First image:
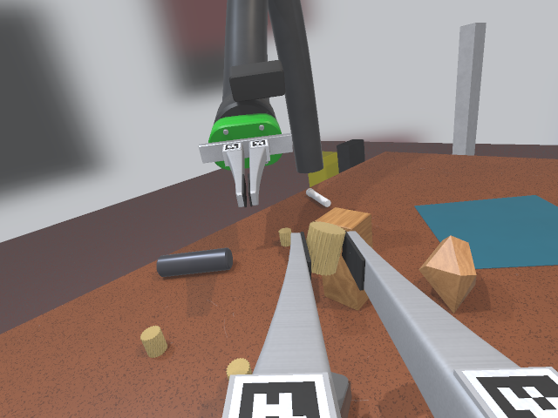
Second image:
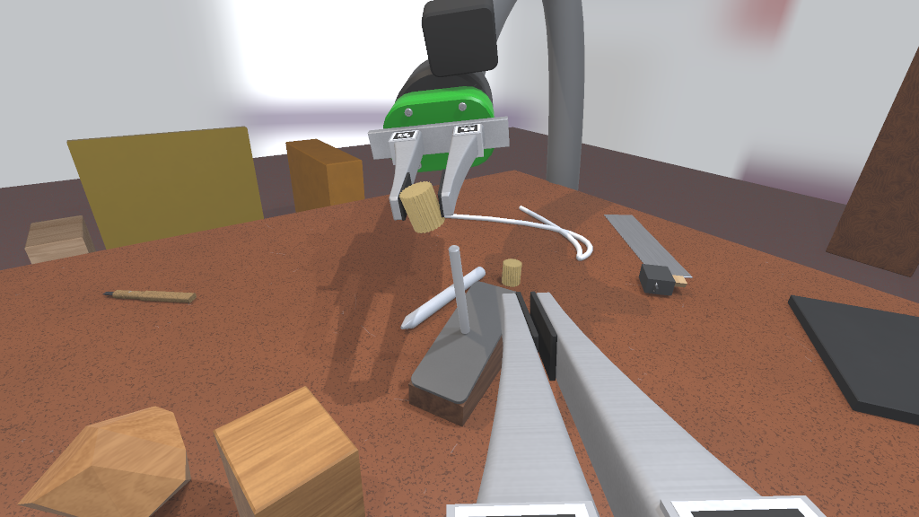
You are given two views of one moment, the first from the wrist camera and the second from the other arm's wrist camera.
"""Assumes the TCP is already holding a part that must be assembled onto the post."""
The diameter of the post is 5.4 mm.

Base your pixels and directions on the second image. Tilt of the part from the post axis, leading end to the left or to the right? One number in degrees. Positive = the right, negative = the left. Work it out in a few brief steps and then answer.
Leading end at (429, 224)
10 mm back along its center line: (422, 205)
If it were straight, that would be at (426, 206)
The difference has a component of 4.4 px to the left
At about 2.19 px/mm, that's 4.4 / 2.19 = 2.0 mm
Its back end leans asin(2.0 / 10) = 12° that way, so its leading end points to the right
So: 12
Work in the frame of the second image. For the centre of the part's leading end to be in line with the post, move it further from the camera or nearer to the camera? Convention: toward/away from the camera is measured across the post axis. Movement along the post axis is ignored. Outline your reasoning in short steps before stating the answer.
The second image: leading end at (429, 224), post at (453, 247)
The first image: leading end at (318, 266), post at (297, 301)
Let g be the gap along the axis, d the offset away from the second image's camera, and s the offset to the right in the second image
s ≈ -9.6 mm
In the second image it looks 12.6 mm out along the axis: 0.77 g + 0.63 d + 0.02 s = 12.6
In the first image it looks 14.2 mm out along the axis: 0.9 g - 0.42 d - 0.09 s = 14.2
Solving: g = 15.5 mm, d = 1.4 mm
So: nearer
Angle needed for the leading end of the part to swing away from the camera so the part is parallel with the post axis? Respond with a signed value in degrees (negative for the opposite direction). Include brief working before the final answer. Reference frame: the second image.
Leading end at (429, 224)
10 mm back along its center line: (422, 205)
If it were straight, that would be at (426, 206)
The difference has a component of 1.9 px further from the camera
At about 1.21 px/mm, that's 1.9 / 1.21 = 1.6 mm
Its back end leans asin(1.6 / 10) = 9° that way, so its leading end points nearer to the camera
So: 9
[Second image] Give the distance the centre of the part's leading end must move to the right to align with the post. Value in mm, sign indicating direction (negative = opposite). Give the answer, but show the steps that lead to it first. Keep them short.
Leading end at (429, 224), post at (453, 247)
Gap along the axis ≈ 15.4 mm
Pushed straight on, it lands at (434, 249)
Its miss has a component of 19.6 px to the left
Scale that way ≈ 2.03 px/mm
Offset = 19.6 / 2.03 = 9.7 mm
So: 9.7
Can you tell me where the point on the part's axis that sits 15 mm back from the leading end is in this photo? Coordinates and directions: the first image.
(325, 235)
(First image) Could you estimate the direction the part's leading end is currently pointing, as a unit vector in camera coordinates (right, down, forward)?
[-0.18, 0.95, 0.26]
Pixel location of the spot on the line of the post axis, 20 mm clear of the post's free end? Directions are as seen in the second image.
(449, 214)
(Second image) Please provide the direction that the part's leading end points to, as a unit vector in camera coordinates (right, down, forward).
[0.31, 0.80, 0.52]
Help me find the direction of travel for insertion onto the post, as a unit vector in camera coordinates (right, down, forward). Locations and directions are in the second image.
[0.10, 0.75, 0.65]
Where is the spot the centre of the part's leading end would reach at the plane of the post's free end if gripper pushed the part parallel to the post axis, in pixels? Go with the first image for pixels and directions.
(319, 300)
